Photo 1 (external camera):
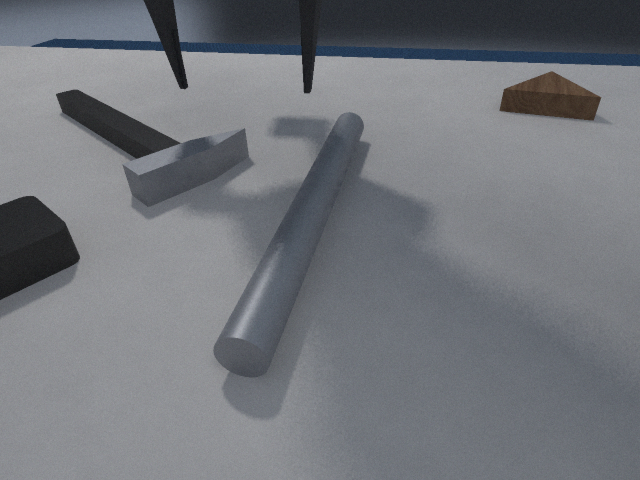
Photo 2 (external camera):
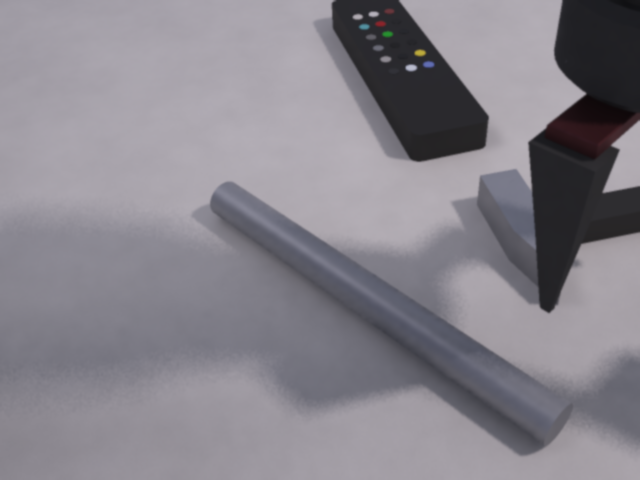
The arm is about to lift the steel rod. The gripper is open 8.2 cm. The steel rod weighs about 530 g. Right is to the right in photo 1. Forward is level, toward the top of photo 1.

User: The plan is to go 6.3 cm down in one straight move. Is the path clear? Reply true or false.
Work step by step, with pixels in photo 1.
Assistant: Path of the gripper's tip: (244, 90) to (255, 176)
Height above the table: 4.1 cm to -2.2 cm
After 4.1 cm, a finger hits the table at (310, 151).
Answer: false
